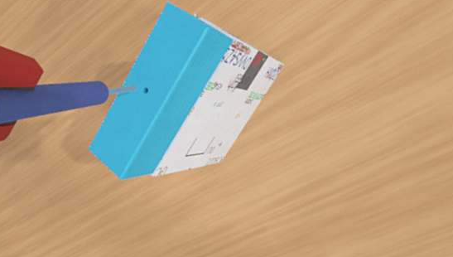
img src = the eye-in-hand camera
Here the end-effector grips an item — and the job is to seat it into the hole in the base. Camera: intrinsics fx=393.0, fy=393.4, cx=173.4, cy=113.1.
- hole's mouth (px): (145, 90)
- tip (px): (137, 87)
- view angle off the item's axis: 22 deg
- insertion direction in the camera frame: [0.49, 0.03, 0.87]
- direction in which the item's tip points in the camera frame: [0.28, -0.11, 0.96]
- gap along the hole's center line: 6 mm
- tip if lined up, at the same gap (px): (138, 89)
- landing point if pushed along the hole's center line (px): (144, 88)
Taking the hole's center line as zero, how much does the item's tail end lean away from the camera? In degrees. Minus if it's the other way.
-14
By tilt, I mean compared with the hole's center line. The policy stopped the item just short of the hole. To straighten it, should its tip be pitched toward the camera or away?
Its tip should be pitched toward the camera.
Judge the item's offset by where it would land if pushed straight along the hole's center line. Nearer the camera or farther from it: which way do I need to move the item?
Nearer the camera.
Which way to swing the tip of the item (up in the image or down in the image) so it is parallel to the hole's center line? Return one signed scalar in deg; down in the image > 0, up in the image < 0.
6
